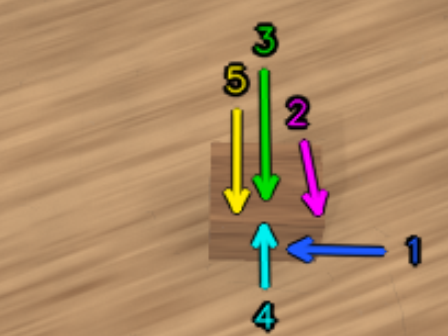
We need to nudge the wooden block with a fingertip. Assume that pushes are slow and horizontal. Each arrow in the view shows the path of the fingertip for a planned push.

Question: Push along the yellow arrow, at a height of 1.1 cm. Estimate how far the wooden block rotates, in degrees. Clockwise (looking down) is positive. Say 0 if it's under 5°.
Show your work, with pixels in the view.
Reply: The push goes from (237, 111) to (236, 209).
In the view, it goes mostly down.
The center of mass is at (264, 202). Projected to the push's height, it's at (263, 211).
The push's line passes left of the center of mass.
Pushing down, left of the center of mass, turns it counterclockwise.
Answer: -35
